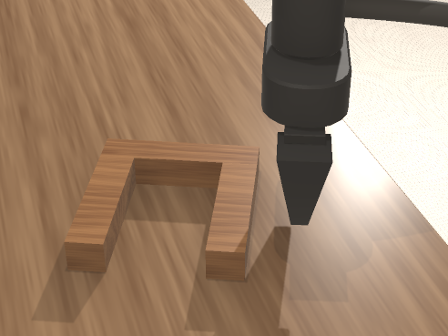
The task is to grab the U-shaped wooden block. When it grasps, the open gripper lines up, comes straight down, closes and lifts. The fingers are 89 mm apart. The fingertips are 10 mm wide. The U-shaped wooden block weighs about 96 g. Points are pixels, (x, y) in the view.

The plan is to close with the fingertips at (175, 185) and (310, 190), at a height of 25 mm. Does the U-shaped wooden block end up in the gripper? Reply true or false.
false
